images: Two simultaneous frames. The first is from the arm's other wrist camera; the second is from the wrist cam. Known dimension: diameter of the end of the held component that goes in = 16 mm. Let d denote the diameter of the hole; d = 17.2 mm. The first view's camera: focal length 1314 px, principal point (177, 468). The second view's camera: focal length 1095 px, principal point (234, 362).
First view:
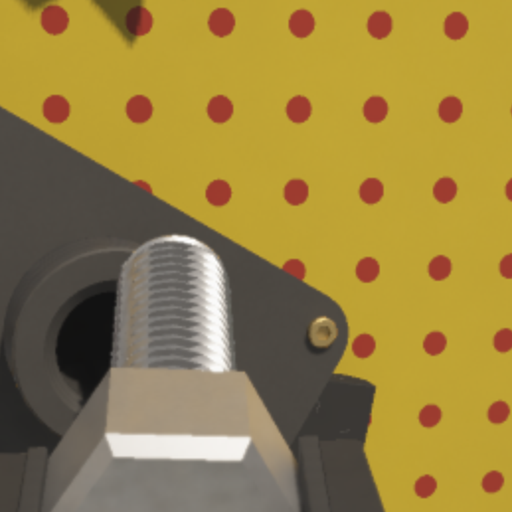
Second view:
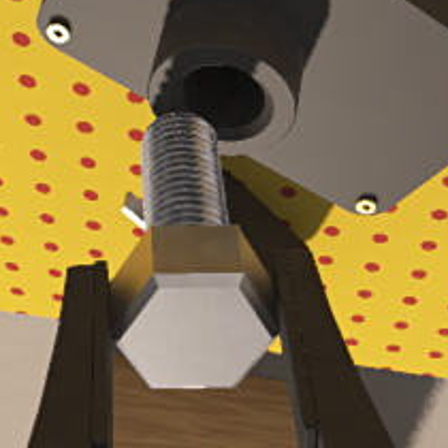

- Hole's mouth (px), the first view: (116, 352)
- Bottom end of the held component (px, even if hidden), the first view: (173, 284)
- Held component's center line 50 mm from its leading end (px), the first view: (173, 483)
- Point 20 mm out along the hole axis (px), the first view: (142, 383)
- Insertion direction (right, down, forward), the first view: [-0.22, -0.29, 0.93]
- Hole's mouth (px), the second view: (221, 104)
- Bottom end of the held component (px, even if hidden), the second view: (179, 143)
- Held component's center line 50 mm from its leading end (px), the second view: (192, 296)
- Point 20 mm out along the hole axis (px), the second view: (205, 180)
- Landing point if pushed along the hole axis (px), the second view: (181, 134)
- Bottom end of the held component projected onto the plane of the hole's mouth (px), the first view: (169, 281)

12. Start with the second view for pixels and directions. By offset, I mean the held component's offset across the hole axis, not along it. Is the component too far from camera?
Yes

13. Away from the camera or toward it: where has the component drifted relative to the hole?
Away from it

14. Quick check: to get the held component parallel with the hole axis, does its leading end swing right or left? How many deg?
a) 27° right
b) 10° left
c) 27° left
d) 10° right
d

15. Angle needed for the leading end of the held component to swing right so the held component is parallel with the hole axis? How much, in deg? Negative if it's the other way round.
10

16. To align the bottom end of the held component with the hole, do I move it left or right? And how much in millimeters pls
Right, 6.6 mm

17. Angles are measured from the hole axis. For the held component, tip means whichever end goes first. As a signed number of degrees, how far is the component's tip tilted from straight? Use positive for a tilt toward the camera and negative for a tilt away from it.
-18°

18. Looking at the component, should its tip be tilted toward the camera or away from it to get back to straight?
toward
